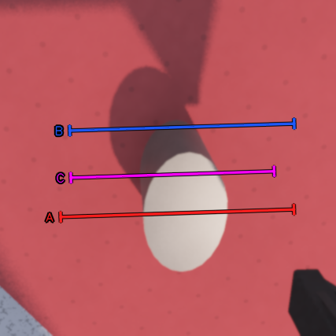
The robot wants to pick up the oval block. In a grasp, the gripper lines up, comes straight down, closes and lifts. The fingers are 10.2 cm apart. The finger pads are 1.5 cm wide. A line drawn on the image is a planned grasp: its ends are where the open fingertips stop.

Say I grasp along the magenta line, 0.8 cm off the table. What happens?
It's held firmly, and lifts cleanly.
